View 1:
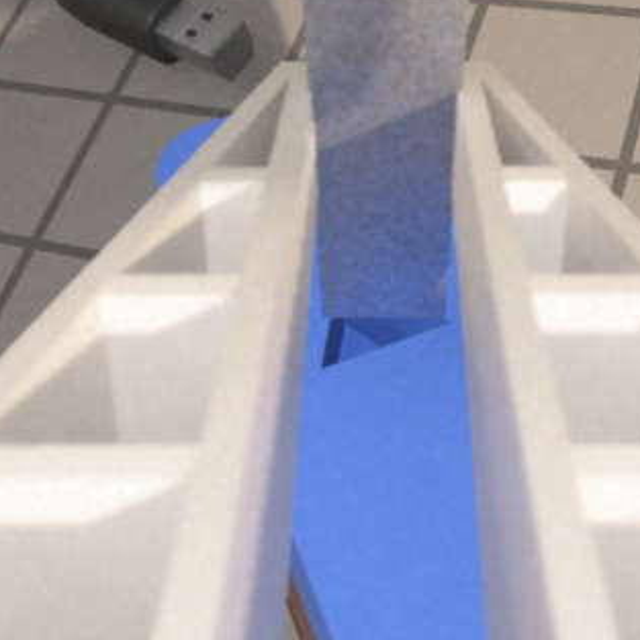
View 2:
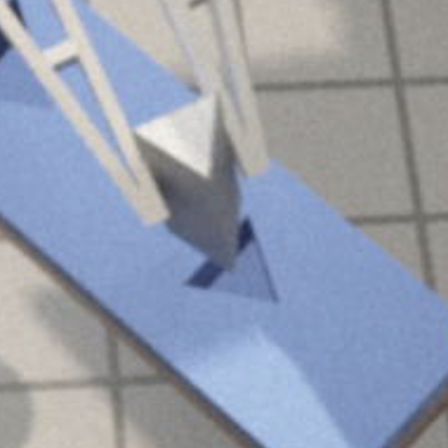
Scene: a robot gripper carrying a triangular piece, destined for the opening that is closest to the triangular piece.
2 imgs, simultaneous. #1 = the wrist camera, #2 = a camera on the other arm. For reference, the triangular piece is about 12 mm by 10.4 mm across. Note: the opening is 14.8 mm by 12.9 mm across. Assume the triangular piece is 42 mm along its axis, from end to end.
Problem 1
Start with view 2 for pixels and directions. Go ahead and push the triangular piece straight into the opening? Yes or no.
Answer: No. Turn the triangular piece 23° counterclockwise, as seen from its tail end. Move the triangular piece 1.9 mm right and 3.0 mm to the near side. Then push it straight in.
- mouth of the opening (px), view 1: [371, 314]
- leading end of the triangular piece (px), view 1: [383, 290]
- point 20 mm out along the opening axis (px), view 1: [369, 193]
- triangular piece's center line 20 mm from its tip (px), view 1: [384, 156]
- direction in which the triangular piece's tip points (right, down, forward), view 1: [-0.01, 0.67, 0.74]
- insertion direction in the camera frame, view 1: [0.00, 0.67, 0.74]
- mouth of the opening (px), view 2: [236, 267]
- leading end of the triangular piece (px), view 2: [214, 234]
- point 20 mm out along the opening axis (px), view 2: [227, 228]
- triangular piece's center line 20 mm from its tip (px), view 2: [202, 191]
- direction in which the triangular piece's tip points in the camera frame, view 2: [0.10, 0.22, 0.97]
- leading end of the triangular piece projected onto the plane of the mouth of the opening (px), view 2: [219, 252]
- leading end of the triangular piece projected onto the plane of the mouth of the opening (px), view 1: [383, 340]
